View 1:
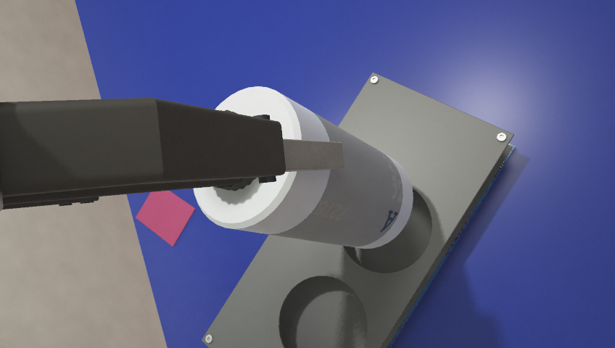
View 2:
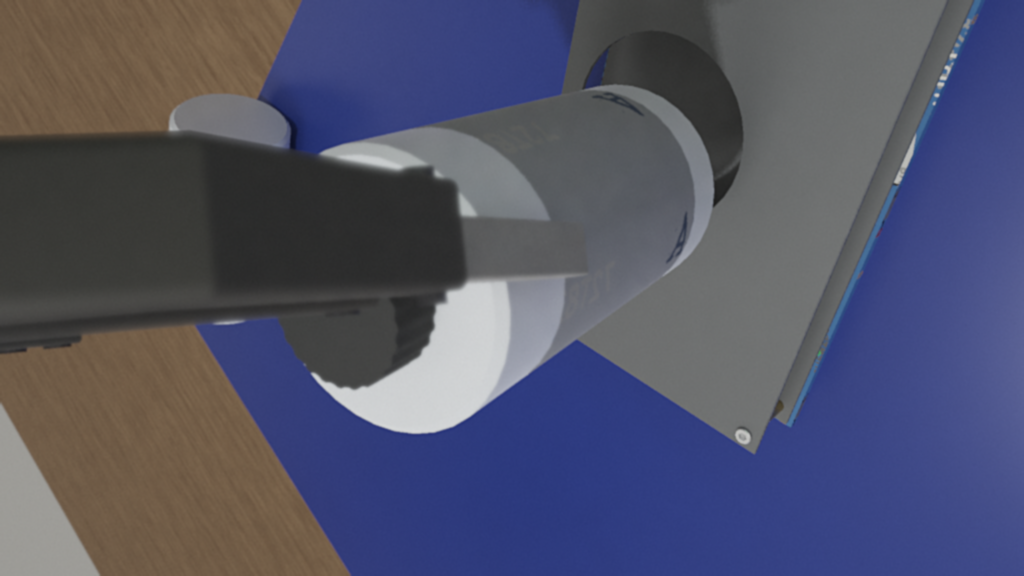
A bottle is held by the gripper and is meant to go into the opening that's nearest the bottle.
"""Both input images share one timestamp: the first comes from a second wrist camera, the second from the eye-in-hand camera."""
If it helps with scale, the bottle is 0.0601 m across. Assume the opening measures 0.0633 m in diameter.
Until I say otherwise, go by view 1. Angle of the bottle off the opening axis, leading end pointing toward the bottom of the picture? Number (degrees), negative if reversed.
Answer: -2
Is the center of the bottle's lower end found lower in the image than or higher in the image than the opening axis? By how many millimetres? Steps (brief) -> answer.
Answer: Leading end at (368, 200), opening at (383, 225)
Gap along the axis ≈ 29.0 mm
Pushed straight in, it lands at (378, 209)
Its miss has a component of 16.3 px toward the top of the picture
Scale that way ≈ 1.46 px/mm
Offset = 16.3 / 1.46 = 11.2 mm
Final answer: 11.2 mm higher
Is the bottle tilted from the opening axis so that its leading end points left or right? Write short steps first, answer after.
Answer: Leading end at (368, 200)
50 mm back along its center line: (325, 185)
If it were straight, that would be at (344, 180)
The difference has a component of 19.2 px left
At about 1.81 px/mm, that's 19.2 / 1.81 = 10.6 mm
Its back end leans asin(10.6 / 50) = 12° that way, so its leading end points right
Final answer: Right
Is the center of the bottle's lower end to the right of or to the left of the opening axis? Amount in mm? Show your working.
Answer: Leading end at (368, 200), opening at (383, 225)
Gap along the axis ≈ 29.0 mm
Pushed straight in, it lands at (378, 209)
Its miss has a component of 4.3 px left
Scale that way ≈ 1.46 px/mm
Offset = 4.3 / 1.46 = 2.9 mm
Final answer: 2.9 mm left
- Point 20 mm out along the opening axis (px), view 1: (376, 220)
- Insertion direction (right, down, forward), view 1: [0.37, 0.26, 0.89]
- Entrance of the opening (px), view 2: (655, 130)
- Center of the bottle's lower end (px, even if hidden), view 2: (620, 184)
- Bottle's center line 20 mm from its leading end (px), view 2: (591, 197)
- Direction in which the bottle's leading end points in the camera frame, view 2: [0.51, -0.28, 0.81]
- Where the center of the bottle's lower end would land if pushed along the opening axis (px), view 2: (671, 161)
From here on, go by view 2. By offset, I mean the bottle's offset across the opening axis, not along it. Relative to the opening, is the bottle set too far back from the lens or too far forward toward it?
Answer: Too far forward toward the lens, 1.5 mm.
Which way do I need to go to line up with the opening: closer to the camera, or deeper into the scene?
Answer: Deeper into the scene.
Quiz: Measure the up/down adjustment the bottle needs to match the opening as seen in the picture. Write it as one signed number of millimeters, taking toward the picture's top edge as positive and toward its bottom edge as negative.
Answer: +11.5 mm
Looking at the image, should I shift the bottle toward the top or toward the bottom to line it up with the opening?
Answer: Shift it toward the top of the image.
